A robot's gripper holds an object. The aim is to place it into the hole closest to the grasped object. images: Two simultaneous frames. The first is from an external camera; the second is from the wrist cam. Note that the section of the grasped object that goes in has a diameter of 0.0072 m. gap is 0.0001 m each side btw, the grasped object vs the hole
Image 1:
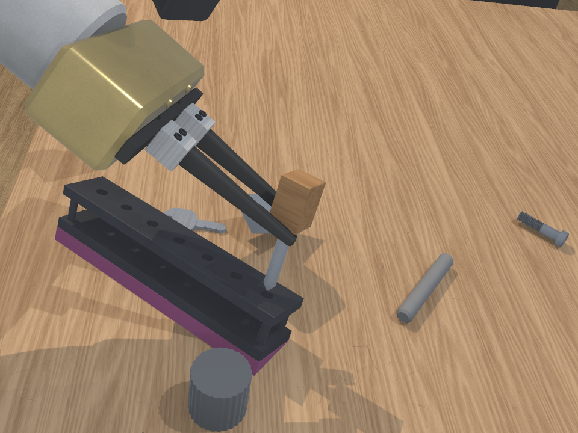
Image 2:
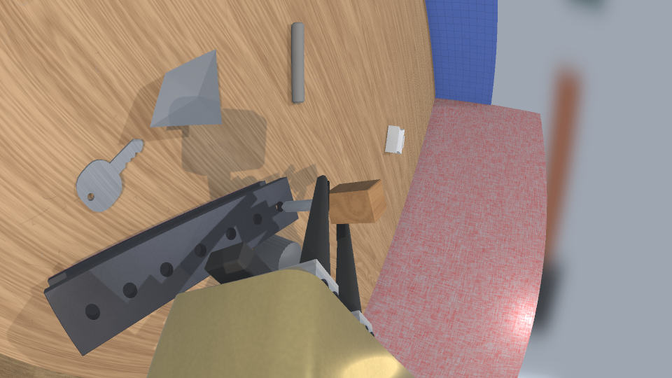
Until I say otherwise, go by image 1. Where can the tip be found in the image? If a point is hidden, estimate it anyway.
(267,289)
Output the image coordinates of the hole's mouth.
(267,294)
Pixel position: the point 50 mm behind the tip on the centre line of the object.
(292,212)
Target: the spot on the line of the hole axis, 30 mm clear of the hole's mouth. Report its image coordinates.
(282,250)
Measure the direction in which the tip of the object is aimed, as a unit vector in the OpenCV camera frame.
[-0.28, 0.87, 0.41]
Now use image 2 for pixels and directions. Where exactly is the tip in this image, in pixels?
(282,206)
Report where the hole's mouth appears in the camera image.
(280,206)
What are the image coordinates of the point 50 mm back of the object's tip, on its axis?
(345,202)
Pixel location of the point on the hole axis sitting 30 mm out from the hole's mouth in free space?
(314,204)
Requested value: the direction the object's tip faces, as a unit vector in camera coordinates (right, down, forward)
[-0.83, 0.09, 0.55]
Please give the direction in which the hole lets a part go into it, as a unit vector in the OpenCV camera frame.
[-0.84, 0.09, 0.54]
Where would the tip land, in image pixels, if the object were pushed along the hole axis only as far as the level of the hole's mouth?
(279,207)
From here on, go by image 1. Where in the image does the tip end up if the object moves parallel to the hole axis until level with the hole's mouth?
(266,294)
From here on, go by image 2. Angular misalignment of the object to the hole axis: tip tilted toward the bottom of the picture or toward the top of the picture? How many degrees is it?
0 deg
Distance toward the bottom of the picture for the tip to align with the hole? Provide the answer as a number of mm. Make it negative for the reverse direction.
0
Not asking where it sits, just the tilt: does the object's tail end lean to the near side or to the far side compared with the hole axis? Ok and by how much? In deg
Near side, 1 deg
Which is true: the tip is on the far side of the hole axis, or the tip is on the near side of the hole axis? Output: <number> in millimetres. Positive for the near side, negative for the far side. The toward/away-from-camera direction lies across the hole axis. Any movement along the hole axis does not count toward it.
1
